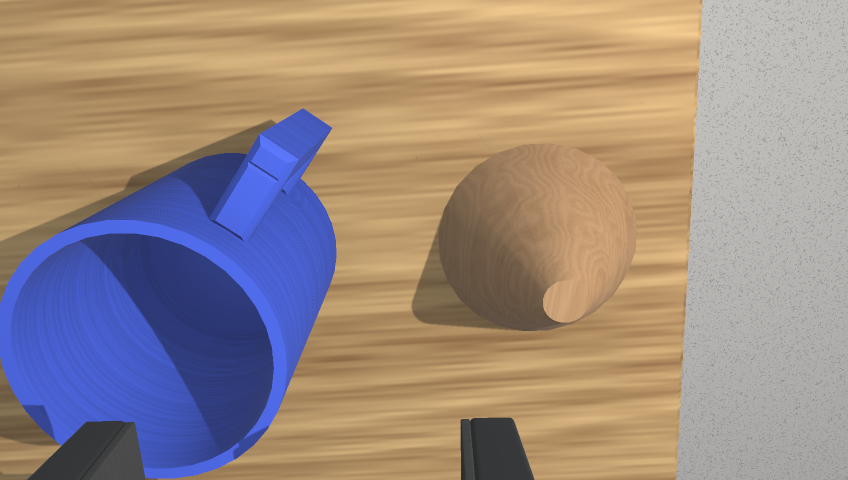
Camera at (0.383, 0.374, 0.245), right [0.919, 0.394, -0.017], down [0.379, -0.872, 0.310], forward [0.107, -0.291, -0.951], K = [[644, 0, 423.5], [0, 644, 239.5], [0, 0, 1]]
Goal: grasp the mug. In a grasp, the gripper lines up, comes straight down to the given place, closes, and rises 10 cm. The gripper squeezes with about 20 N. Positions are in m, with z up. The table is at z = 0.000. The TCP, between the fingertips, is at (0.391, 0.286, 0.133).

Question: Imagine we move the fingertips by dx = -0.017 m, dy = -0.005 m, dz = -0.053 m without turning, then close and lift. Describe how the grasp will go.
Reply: It's held firmly, and lifts cleanly.

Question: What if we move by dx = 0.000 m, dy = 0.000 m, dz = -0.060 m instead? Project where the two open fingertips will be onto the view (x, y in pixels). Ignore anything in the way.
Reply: (229, 332) and (453, 329)

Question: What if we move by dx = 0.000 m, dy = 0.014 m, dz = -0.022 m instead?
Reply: (199, 354) and (481, 351)

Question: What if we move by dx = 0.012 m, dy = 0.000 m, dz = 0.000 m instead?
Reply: (196, 479) and (512, 476)

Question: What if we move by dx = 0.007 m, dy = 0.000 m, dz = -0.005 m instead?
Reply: (186, 456) and (491, 453)

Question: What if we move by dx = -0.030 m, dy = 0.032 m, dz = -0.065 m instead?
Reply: (170, 194) and (402, 190)

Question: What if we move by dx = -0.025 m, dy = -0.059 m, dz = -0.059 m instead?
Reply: (98, 459) and (305, 457)

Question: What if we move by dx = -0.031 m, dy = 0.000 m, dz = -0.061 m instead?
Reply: (131, 291) and (355, 288)
